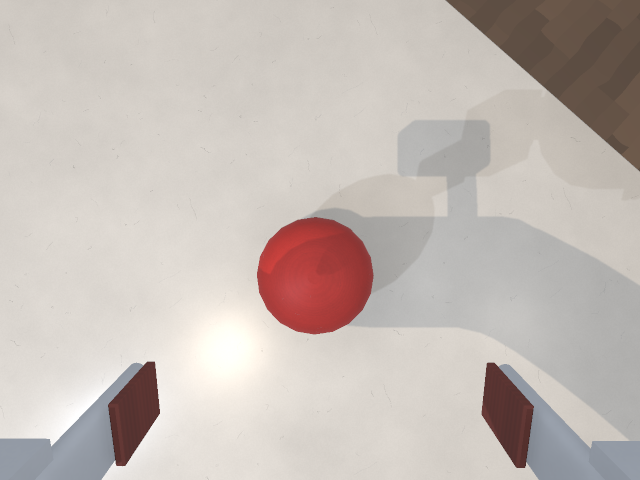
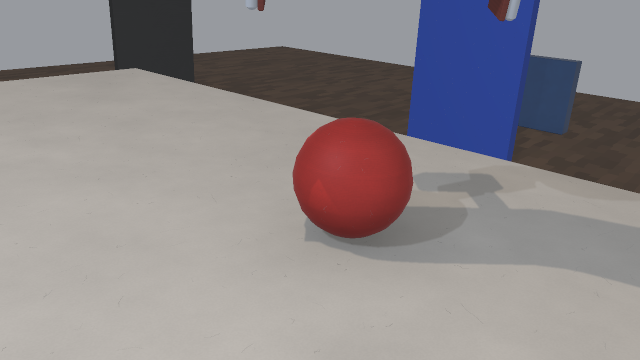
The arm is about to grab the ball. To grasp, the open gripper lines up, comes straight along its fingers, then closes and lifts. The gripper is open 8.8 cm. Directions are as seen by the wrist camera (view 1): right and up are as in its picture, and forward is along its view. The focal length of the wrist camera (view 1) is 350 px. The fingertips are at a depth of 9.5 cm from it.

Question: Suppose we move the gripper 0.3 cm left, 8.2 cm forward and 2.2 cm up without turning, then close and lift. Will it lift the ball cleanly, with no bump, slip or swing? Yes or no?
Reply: Yes
